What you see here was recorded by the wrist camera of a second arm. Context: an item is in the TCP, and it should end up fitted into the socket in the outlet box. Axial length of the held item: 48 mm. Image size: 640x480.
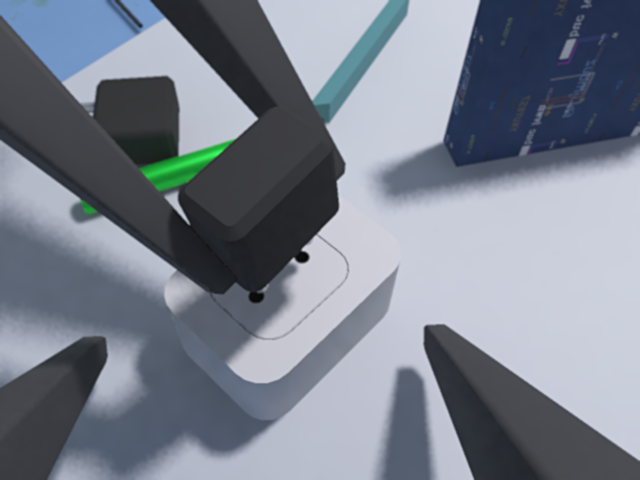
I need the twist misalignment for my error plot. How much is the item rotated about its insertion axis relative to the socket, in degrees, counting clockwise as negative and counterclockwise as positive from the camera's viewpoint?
2°

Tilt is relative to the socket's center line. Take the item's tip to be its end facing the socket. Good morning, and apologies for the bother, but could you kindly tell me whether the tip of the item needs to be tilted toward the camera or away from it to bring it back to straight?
Toward

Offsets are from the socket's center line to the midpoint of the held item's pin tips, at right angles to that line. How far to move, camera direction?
1.0 mm away from the camera.

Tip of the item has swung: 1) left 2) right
2

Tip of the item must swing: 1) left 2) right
1

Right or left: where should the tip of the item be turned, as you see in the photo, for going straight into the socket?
left

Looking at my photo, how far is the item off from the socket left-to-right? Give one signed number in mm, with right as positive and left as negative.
+1.5 mm

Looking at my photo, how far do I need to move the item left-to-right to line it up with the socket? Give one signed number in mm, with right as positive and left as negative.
-1.5 mm

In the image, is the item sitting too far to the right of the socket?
Yes
